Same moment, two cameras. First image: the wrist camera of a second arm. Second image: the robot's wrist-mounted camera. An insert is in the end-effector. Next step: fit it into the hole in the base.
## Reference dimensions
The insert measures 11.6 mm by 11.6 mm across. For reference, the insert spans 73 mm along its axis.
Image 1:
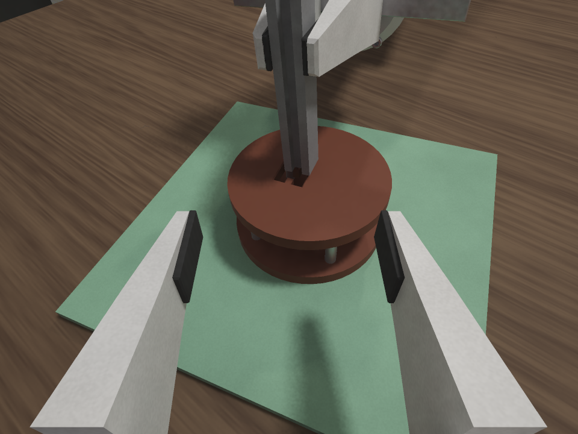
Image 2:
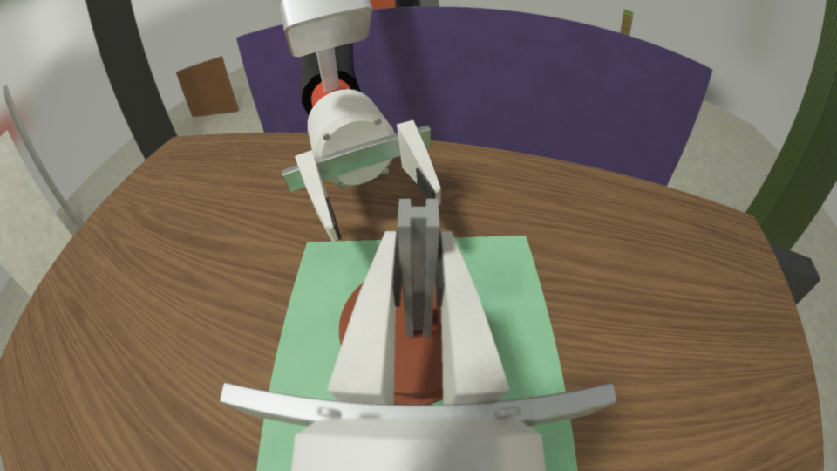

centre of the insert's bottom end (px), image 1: (301, 164)
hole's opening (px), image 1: (293, 172)
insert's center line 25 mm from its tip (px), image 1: (298, 115)
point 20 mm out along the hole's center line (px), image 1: (291, 136)
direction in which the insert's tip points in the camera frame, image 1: [0.08, 0.66, 0.75]
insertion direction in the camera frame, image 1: [0.04, 0.64, 0.77]
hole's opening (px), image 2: (423, 320)
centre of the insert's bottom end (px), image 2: (418, 325)
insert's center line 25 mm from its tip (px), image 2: (418, 299)
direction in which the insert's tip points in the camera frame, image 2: [0.00, 0.68, 0.73]
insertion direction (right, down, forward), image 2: [0.04, 0.69, 0.73]
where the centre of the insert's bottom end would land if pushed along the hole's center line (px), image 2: (418, 327)
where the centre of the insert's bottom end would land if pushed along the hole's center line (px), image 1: (301, 168)

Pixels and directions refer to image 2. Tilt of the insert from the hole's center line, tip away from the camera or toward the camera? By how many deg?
0°

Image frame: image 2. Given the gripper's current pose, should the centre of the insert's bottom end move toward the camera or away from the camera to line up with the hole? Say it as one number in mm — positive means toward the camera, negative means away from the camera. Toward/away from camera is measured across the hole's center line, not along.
-4

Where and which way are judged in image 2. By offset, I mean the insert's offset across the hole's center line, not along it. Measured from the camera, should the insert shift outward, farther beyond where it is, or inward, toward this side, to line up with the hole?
Outward

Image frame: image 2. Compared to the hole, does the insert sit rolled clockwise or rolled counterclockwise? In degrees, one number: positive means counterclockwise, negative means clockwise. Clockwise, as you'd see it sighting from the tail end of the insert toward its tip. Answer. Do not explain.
0

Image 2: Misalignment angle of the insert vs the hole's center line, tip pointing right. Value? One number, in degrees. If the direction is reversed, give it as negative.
-3

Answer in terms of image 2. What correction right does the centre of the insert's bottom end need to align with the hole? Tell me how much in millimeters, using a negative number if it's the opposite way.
3

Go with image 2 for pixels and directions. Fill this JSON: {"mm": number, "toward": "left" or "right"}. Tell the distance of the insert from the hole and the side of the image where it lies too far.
{"mm": 3, "toward": "left"}
